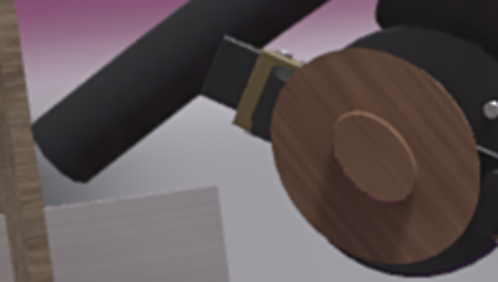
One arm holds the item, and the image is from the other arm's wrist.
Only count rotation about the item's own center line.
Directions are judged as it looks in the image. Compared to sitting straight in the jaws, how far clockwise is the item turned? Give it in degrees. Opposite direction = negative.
27
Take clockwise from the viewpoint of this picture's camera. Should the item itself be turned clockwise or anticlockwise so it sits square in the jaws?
Anticlockwise
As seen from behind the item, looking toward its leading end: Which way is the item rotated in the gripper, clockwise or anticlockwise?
Anticlockwise
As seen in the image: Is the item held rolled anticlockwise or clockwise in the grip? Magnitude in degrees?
27 deg clockwise
